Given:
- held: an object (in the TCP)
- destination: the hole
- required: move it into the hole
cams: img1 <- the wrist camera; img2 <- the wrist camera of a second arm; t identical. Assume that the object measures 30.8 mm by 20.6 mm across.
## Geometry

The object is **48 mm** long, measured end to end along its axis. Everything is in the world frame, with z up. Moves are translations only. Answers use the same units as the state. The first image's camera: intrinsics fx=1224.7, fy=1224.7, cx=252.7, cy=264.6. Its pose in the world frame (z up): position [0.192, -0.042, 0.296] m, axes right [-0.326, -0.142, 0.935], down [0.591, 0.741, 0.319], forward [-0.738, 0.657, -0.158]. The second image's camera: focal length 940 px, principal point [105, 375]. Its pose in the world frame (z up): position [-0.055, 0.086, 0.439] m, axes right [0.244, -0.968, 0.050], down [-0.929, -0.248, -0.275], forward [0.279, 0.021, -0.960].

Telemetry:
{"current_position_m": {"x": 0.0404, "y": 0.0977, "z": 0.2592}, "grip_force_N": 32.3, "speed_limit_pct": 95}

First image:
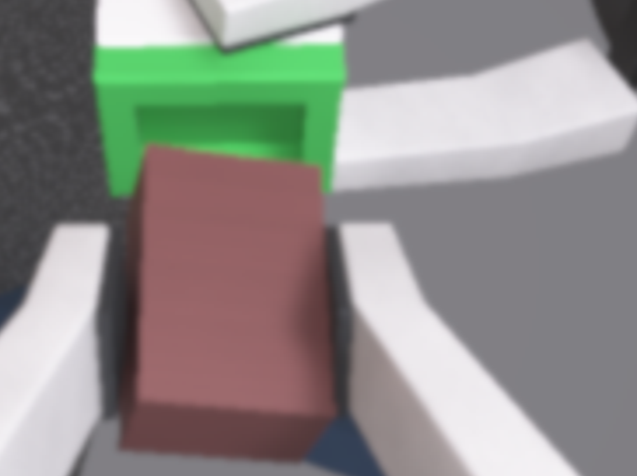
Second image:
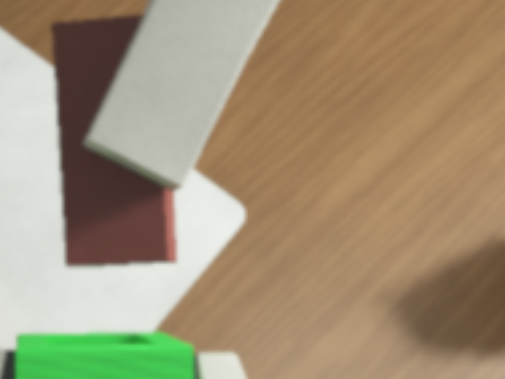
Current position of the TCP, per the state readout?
{"x": 0.0404, "y": 0.0977, "z": 0.2592}

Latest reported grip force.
32.3 N

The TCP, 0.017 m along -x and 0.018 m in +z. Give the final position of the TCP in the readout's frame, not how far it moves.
{"x": 0.0234, "y": 0.0977, "z": 0.2772}

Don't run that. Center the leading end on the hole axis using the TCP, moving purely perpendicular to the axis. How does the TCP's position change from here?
{"x": -0.0019, "y": 0.0062, "z": 0.0002}
